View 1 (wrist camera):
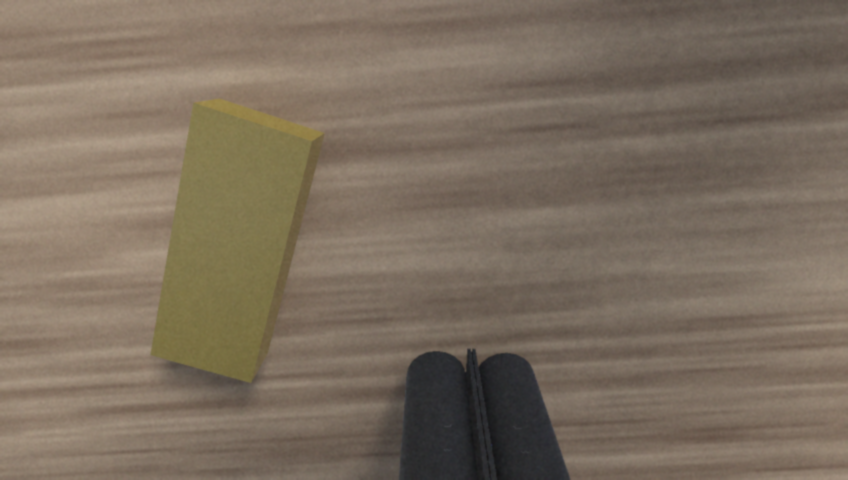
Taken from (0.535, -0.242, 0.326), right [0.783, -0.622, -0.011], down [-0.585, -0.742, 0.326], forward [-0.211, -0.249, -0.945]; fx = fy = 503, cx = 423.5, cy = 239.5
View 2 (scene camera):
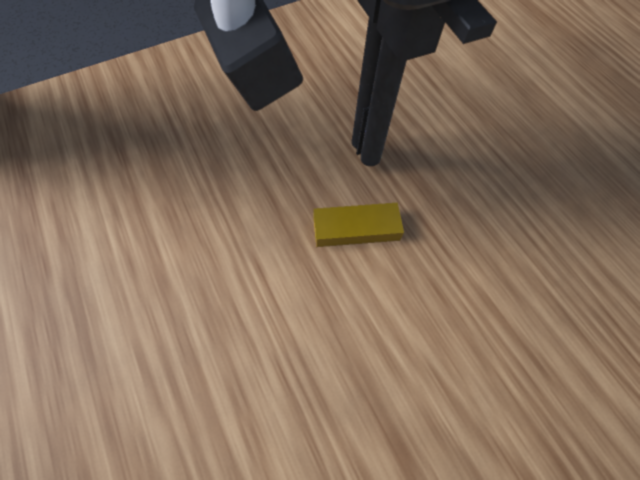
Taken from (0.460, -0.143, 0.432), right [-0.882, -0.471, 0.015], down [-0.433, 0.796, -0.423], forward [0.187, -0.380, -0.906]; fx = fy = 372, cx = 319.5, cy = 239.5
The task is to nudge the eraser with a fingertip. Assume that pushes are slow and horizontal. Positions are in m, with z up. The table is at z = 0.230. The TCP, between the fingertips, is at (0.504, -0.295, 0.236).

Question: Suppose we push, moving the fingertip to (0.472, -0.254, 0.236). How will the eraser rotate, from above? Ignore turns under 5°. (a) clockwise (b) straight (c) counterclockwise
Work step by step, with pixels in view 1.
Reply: The push goes from (469, 375) to (218, 322).
In view 1, it goes mostly left.
The center of mass is at (235, 246).
The push's line passes below the center of mass.
Pushing left, below the center of mass, turns it clockwise.
Answer: a
